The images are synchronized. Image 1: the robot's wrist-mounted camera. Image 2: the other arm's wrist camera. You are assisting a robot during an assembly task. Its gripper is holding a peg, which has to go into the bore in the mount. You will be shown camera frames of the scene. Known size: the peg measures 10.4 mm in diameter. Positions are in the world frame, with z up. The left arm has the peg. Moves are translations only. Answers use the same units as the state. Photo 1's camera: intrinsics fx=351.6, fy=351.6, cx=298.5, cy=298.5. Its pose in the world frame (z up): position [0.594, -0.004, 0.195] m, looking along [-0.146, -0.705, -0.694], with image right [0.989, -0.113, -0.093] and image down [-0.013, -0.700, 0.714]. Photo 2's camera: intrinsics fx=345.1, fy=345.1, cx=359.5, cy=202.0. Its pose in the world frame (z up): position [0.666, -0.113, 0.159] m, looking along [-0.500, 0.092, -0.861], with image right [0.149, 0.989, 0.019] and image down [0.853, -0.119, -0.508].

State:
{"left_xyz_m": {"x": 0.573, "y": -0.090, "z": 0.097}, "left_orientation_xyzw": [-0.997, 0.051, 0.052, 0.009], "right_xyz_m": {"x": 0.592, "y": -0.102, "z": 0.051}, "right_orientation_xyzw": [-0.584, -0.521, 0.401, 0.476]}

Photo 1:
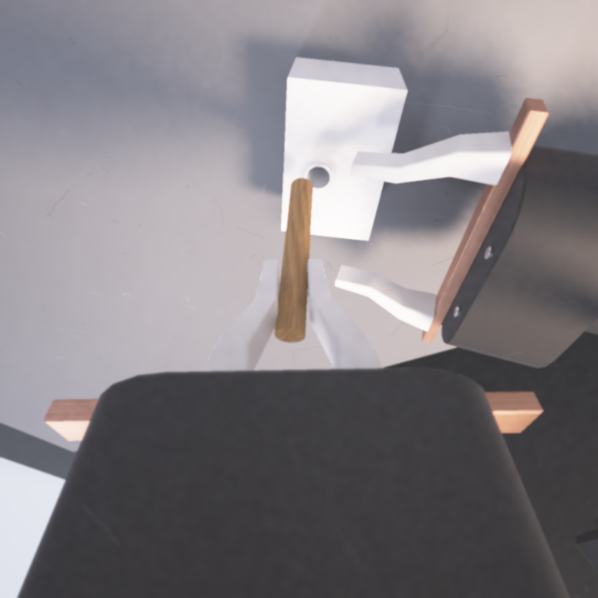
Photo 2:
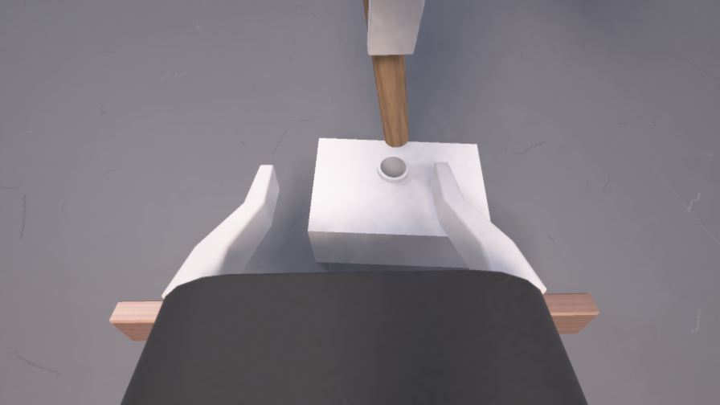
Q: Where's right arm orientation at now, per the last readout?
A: [-0.584, -0.521, 0.401, 0.476]
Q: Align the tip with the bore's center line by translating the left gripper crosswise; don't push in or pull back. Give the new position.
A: {"x": 0.580, "y": -0.092, "z": 0.097}
